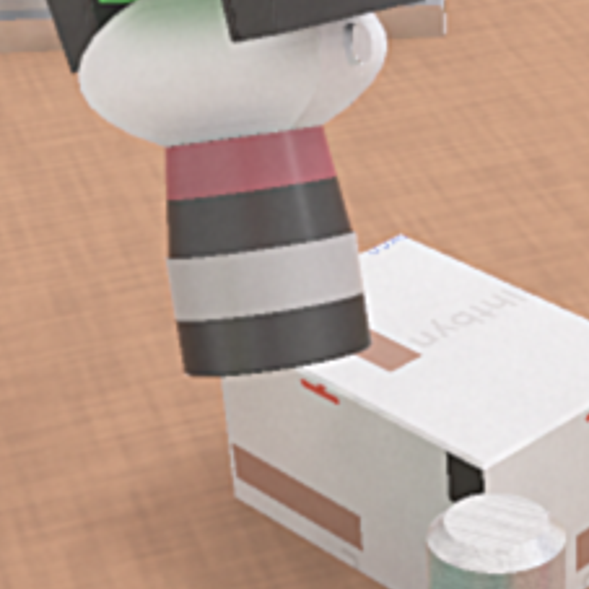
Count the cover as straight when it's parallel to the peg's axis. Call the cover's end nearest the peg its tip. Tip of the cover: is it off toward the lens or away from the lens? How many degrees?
Toward the lens, 20.4°

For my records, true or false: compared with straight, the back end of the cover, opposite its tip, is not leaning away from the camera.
False

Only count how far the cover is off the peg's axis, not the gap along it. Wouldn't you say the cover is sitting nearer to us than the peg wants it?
No

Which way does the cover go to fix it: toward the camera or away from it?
Toward the camera, 17.5 mm.

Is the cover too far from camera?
Yes

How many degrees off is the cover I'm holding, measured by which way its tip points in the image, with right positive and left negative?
6.7°

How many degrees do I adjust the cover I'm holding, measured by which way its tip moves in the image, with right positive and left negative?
-6.7°

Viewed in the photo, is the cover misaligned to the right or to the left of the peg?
Left

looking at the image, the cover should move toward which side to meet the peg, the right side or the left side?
the right side

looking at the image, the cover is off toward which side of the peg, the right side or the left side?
the left side
